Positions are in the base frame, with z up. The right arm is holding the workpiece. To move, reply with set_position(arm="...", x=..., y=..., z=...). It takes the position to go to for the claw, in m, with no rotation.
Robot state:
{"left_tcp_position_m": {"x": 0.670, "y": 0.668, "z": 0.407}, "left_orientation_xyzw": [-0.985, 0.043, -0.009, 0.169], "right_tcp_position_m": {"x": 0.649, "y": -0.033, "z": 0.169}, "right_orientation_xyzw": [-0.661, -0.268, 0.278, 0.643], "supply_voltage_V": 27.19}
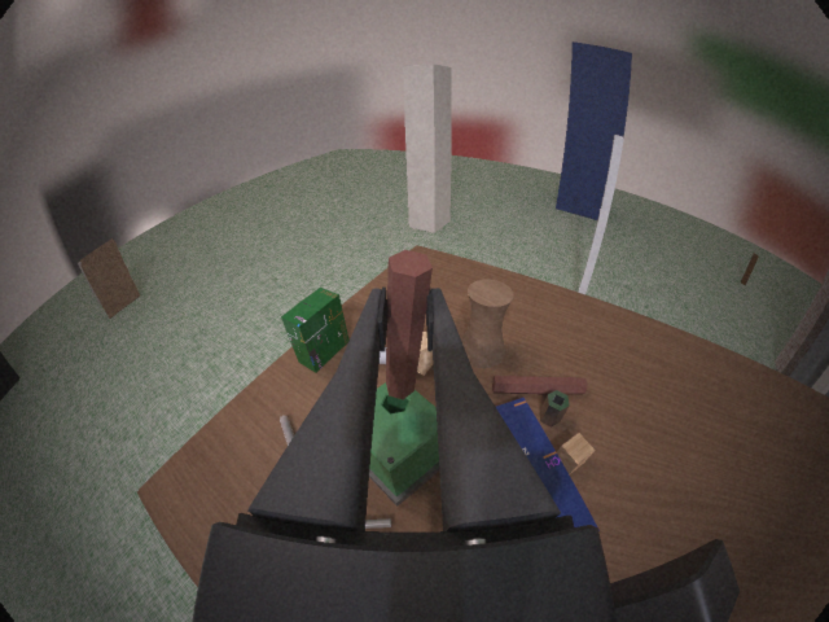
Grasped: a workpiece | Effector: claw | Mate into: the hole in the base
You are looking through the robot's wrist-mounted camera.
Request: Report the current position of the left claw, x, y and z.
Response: {"x": 0.670, "y": 0.668, "z": 0.407}
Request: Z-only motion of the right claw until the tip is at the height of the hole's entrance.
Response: set_position(arm="right", x=0.649, y=-0.033, z=0.142)
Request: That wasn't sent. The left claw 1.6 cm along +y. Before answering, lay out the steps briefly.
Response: Now at {"x": 0.670, "y": 0.668, "z": 0.407}
Move by {"x": 0.000, "y": 0.016, "z": 0.000}
x: 0.670 + 0.000 = 0.670
y: 0.668 + 0.016 = 0.684
z: 0.407 + 0.000 = 0.407
Answer: set_position(arm="left", x=0.670, y=0.684, z=0.407)
